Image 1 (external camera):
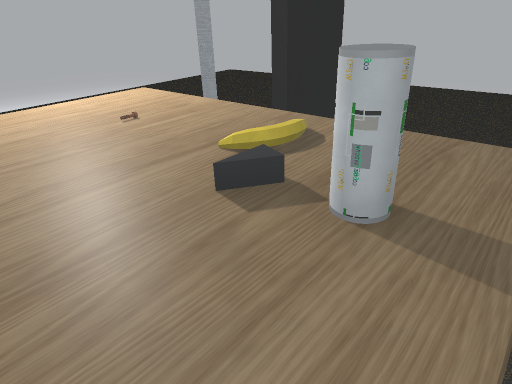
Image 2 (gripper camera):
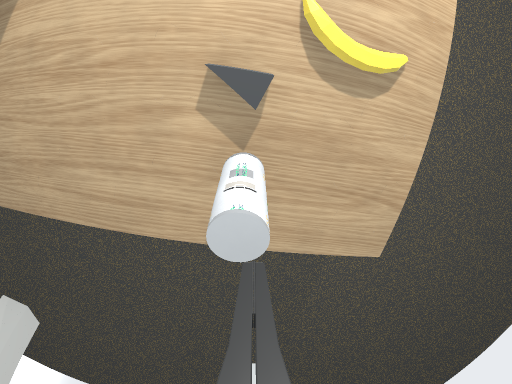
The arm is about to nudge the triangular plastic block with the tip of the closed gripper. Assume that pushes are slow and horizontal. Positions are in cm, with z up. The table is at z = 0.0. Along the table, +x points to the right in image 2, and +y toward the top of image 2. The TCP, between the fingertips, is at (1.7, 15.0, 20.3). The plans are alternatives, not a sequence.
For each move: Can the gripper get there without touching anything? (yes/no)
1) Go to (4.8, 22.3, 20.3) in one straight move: yes
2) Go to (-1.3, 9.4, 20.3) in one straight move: yes
